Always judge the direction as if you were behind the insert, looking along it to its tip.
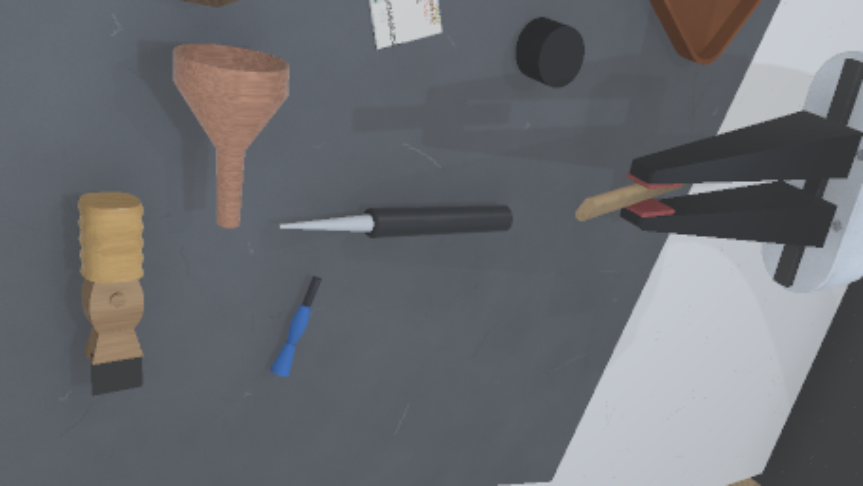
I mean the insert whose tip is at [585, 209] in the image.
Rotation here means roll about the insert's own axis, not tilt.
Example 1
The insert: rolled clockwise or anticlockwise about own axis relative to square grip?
Anticlockwise
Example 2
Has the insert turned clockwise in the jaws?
No
